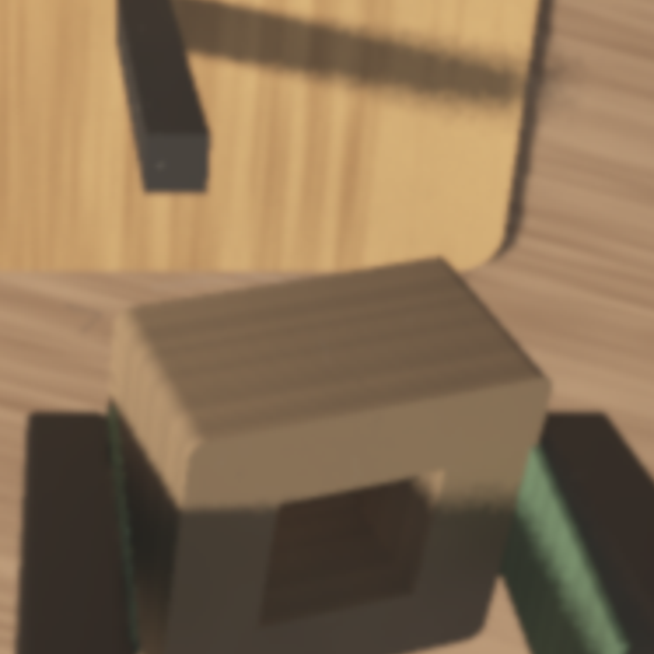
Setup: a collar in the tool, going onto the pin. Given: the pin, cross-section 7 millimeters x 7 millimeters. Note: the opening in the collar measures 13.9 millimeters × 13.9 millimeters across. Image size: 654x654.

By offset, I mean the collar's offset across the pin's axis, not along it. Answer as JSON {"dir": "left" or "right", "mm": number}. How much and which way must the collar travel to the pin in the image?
{"dir": "left", "mm": 2}
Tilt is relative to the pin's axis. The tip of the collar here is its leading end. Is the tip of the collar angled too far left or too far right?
Too far left
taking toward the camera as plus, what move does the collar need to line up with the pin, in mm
+7 mm
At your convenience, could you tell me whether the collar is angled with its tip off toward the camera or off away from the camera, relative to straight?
Toward
